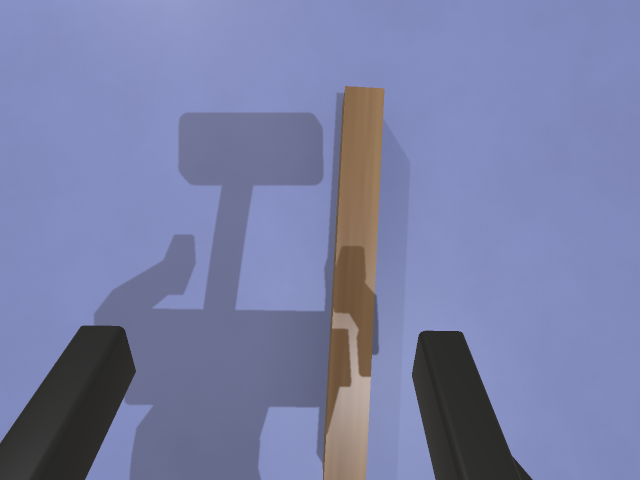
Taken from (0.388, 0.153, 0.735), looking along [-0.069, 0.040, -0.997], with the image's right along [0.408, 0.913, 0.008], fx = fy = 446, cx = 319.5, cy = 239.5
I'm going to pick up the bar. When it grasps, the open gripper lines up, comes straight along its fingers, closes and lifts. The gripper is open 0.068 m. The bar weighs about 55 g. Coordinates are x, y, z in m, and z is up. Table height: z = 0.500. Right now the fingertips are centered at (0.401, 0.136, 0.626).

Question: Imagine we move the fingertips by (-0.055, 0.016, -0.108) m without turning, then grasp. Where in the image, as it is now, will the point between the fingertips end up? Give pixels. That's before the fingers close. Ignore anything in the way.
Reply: (279, 197)

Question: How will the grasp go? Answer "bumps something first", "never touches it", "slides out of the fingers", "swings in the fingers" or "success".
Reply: bumps something first
